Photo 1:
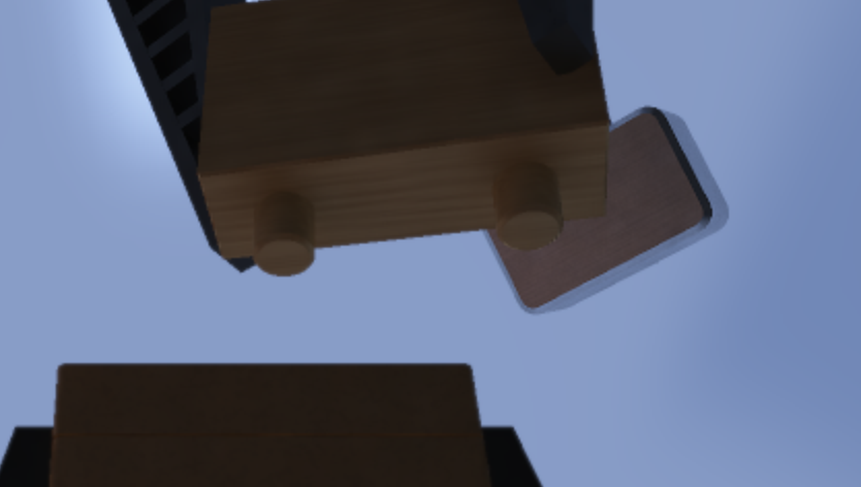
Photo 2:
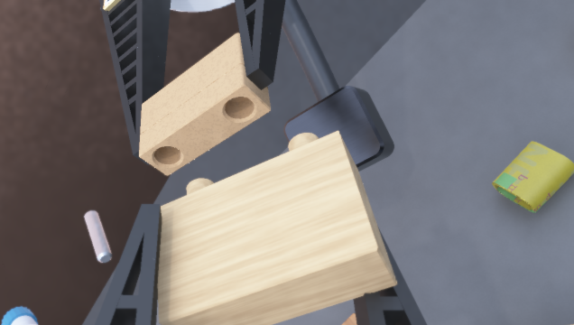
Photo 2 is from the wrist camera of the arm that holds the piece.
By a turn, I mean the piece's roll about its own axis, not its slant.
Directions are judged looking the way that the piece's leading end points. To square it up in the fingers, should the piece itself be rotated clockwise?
yes
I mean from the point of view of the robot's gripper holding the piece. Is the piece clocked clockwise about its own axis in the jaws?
no
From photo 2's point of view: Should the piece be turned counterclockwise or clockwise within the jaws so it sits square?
clockwise
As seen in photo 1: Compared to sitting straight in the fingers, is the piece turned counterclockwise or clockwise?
clockwise
